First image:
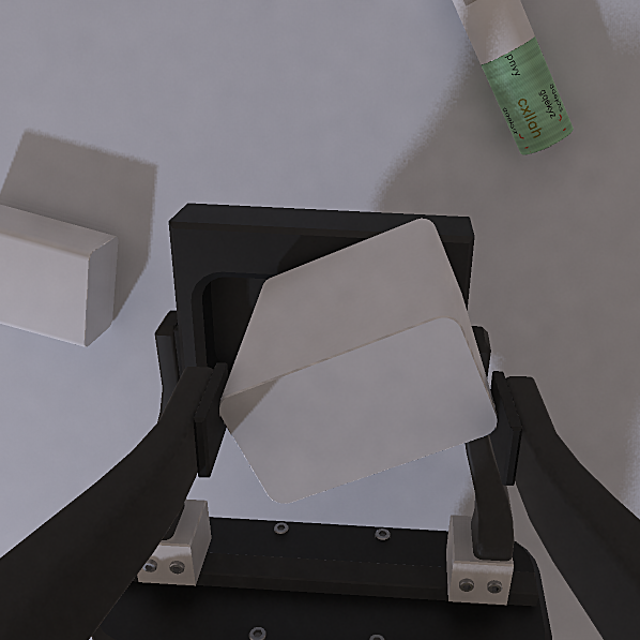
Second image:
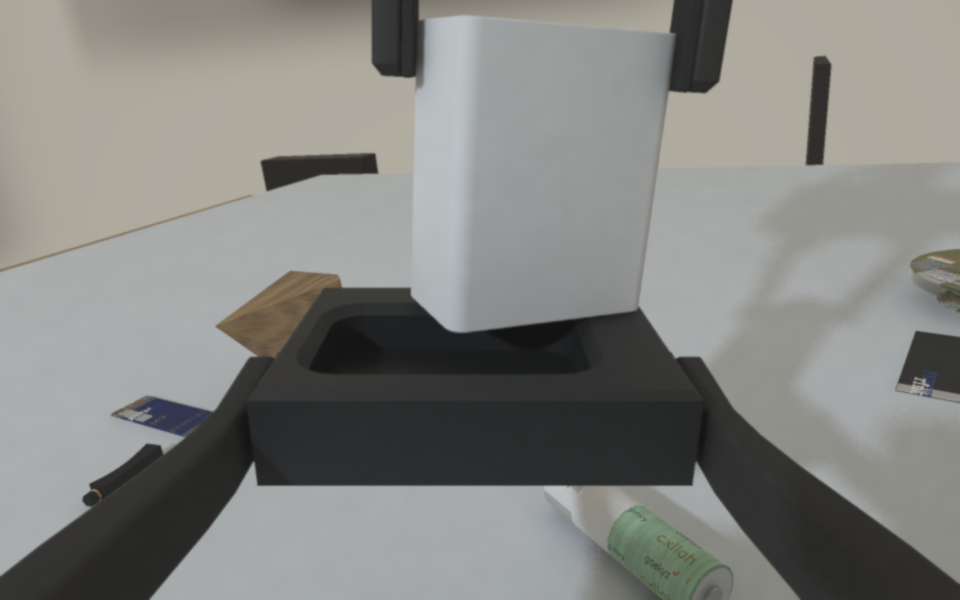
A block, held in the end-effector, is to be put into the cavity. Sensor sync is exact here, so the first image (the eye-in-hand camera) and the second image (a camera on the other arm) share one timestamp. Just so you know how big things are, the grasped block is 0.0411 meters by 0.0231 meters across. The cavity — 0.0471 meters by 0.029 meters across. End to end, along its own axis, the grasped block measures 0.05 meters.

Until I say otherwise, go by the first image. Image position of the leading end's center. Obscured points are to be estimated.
x=362, y=293

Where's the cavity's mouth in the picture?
x=301, y=341

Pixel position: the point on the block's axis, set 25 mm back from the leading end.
x=361, y=344

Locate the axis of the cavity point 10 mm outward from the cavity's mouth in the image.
x=295, y=361

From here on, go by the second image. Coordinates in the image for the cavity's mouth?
x=451, y=333

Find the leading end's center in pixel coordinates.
x=524, y=301

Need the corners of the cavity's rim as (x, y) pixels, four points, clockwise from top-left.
x=336, y=305, x=571, y=305, x=596, y=368, x=300, y=368

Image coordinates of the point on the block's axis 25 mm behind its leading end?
x=534, y=174

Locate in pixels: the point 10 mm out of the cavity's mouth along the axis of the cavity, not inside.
x=450, y=280

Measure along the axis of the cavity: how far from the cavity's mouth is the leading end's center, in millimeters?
1.3 mm

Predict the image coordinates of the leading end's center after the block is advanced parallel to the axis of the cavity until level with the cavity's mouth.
x=524, y=307

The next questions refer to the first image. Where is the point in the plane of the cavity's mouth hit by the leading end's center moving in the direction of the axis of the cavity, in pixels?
x=363, y=291

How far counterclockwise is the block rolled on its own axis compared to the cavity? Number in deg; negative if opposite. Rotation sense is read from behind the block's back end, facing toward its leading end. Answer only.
24.7

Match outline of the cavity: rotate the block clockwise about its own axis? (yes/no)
yes

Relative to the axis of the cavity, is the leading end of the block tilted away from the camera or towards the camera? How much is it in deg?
0.8° away

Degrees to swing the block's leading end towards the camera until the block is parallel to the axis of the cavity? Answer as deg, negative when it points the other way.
0.8

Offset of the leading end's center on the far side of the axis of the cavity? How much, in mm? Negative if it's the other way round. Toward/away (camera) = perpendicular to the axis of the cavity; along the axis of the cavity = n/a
-16.1

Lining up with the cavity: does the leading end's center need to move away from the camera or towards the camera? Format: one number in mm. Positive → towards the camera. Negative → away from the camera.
-16.1

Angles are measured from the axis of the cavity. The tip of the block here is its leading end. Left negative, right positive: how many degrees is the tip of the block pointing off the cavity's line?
-2.8°

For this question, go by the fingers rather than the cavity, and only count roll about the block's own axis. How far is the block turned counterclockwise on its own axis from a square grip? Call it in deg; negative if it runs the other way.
24.7

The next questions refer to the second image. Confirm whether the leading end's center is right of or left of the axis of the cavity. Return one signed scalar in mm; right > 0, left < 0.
13.7
